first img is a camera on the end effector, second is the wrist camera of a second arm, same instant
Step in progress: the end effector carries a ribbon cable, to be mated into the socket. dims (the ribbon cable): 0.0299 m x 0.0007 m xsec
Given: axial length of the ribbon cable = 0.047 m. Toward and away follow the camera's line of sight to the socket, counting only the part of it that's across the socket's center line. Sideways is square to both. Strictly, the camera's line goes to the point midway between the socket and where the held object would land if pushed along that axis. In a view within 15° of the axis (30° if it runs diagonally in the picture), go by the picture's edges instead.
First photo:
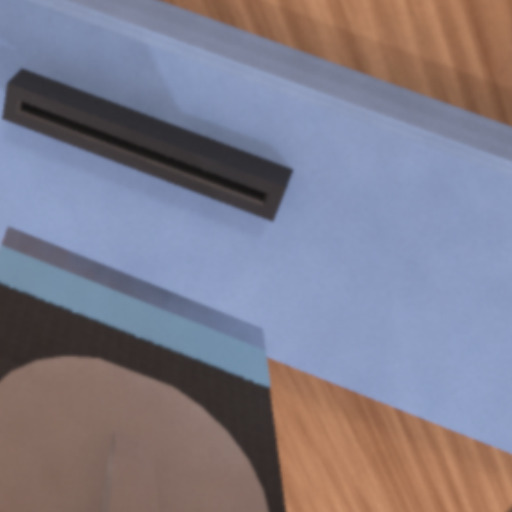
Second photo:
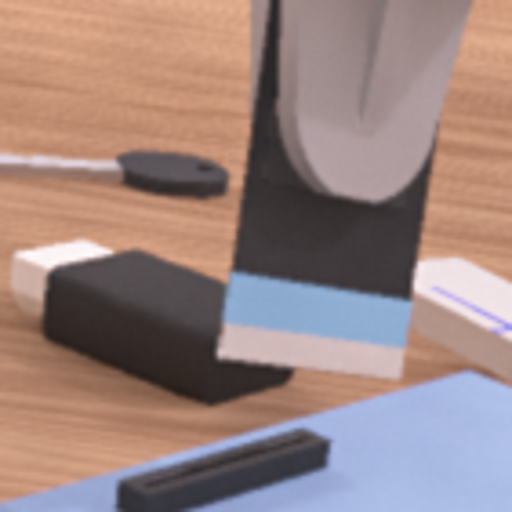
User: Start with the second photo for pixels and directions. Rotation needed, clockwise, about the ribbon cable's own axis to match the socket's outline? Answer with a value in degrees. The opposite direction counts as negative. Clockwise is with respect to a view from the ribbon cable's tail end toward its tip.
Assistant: -10.3

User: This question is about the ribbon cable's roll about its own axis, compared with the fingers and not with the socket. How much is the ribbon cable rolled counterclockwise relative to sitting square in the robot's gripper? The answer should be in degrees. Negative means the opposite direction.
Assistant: 0.0

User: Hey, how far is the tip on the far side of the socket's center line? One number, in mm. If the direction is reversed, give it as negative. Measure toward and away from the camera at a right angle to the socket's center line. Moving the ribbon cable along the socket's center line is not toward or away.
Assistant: +0.4

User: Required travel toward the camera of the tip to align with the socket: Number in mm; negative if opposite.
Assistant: +0.4

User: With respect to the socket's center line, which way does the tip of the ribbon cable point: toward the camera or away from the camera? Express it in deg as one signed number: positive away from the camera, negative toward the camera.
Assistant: -17.3

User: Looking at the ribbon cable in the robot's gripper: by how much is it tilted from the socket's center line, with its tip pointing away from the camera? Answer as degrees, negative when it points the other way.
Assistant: -17.3

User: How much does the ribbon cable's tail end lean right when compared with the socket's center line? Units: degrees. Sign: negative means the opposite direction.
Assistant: +0.5

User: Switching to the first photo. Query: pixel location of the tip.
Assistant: (138, 281)

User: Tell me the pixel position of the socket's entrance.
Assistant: (140, 152)

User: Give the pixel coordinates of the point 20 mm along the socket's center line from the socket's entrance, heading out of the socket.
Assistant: (74, 253)

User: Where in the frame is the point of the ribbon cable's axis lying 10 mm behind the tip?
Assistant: (133, 336)

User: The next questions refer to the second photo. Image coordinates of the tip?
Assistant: (312, 368)

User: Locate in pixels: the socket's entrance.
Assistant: (229, 459)

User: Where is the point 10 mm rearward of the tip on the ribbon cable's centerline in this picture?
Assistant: (324, 287)

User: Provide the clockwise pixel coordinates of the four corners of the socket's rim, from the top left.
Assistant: (140, 482), (303, 434), (310, 438), (148, 486)

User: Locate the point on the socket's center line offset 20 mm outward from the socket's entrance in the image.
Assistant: (249, 307)

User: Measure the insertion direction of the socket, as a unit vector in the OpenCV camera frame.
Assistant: [-0.14, 0.89, 0.43]

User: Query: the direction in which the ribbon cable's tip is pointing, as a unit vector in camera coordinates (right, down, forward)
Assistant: [-0.15, 0.98, 0.14]

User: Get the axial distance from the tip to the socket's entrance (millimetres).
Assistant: 13.3

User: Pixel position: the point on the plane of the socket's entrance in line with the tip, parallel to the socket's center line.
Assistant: (297, 467)

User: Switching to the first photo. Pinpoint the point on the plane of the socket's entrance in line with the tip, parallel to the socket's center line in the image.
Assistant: (173, 213)

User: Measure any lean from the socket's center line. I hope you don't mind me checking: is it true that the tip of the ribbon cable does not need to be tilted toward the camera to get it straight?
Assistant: No

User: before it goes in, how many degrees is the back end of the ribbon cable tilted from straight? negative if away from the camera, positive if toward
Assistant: +13.2°
